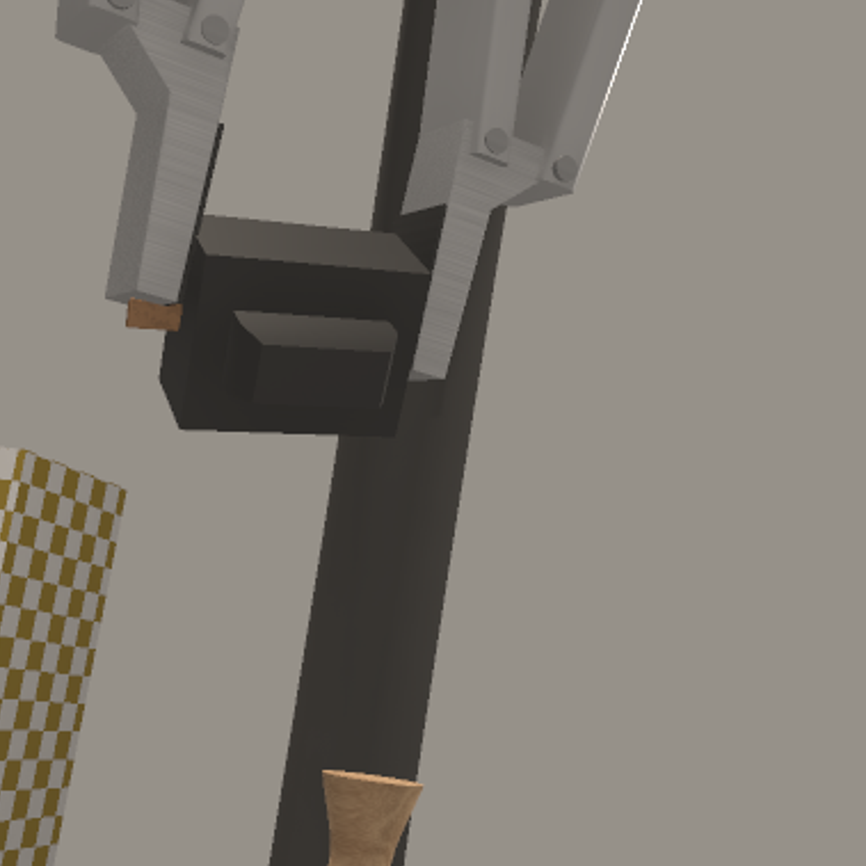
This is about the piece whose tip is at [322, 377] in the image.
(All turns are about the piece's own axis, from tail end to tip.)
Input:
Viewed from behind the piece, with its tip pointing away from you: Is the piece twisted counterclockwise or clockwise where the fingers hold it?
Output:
clockwise
